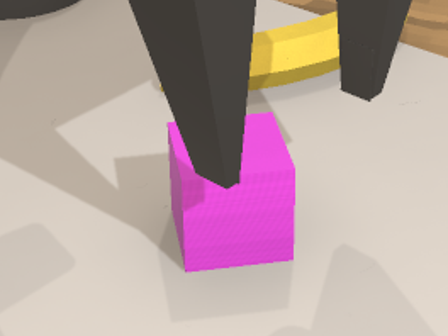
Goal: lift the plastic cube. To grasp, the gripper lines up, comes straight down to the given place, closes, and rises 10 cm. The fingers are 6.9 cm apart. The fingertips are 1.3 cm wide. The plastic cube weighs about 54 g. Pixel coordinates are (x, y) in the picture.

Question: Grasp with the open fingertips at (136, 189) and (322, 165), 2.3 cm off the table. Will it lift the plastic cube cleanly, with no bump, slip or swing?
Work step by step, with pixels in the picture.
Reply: Way in: clear.
The fingers overlap it by 1.6 cm from their tips.
Width at the pads: 3.8 cm
Once gripped, the pads press on it head-on.
Weight: about 54 g
Center of mass: (229, 190), 0.4 cm horizontally from the middle of where it's gripped
The pads can hold that.
Answer: Yes
